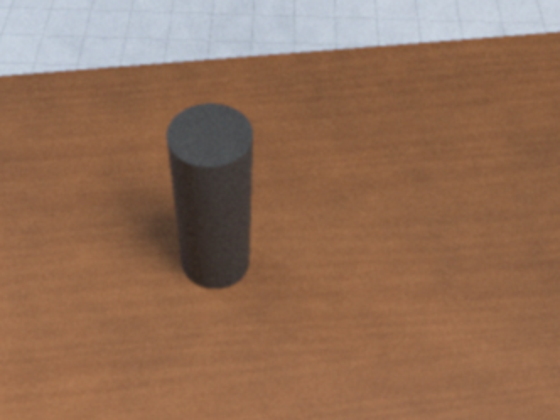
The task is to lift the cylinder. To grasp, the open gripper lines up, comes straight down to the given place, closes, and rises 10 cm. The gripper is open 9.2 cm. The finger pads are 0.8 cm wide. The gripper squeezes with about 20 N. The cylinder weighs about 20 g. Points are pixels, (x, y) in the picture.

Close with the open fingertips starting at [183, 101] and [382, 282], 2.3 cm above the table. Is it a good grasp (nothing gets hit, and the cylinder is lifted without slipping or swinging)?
No.
